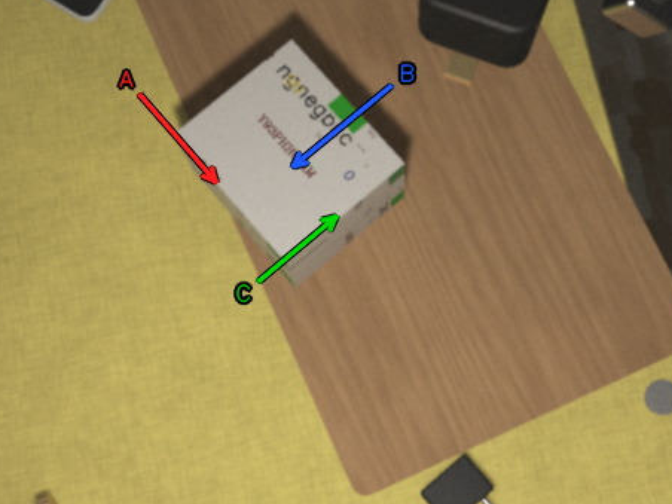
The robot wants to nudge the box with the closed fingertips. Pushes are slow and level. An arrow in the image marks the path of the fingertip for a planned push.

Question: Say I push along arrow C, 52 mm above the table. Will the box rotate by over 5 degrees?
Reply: Yes
